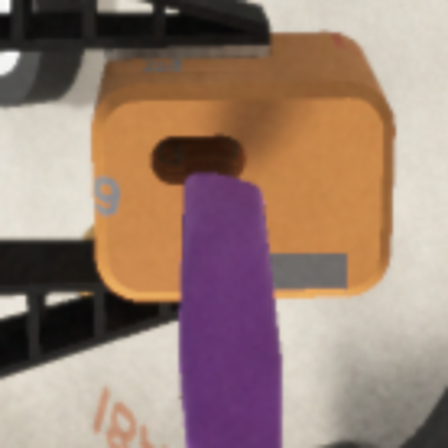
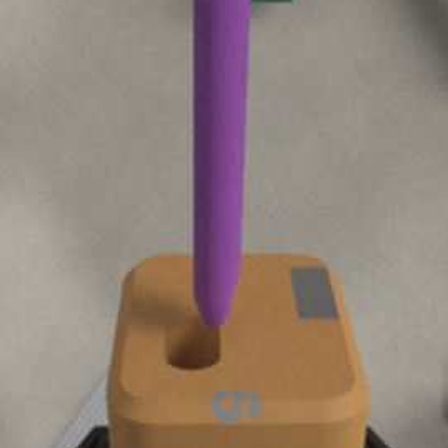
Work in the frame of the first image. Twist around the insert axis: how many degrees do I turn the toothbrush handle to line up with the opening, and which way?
12.3°, counterclockwise

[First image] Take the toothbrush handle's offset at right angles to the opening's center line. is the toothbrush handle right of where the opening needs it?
yes

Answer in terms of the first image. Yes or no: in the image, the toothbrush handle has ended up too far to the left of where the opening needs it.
No

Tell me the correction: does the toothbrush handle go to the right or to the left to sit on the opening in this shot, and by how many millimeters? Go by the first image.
To the left, 3.1 millimeters

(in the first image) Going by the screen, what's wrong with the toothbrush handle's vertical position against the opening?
It's low
